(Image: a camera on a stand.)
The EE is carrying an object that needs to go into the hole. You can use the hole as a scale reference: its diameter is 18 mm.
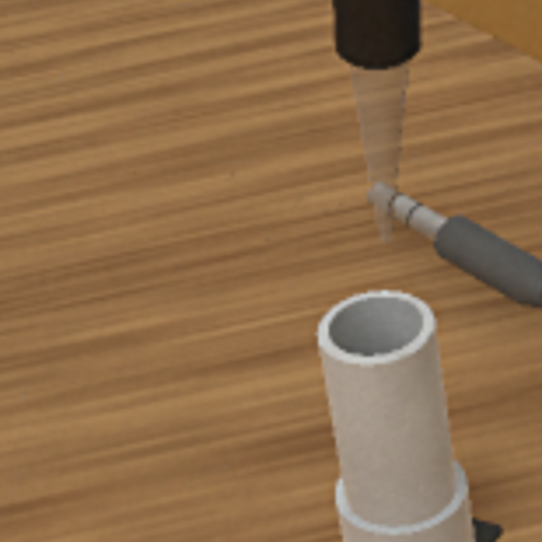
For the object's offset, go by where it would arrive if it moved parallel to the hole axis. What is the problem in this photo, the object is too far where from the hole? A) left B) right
B
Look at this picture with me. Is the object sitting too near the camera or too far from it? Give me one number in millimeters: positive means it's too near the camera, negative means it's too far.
+2 mm
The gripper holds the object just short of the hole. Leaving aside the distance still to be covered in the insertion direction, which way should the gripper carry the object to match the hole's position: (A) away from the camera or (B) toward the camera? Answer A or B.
A
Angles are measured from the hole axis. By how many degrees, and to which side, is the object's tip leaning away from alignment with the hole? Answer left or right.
5 degrees, left
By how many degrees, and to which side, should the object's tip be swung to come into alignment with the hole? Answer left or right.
5 degrees, right
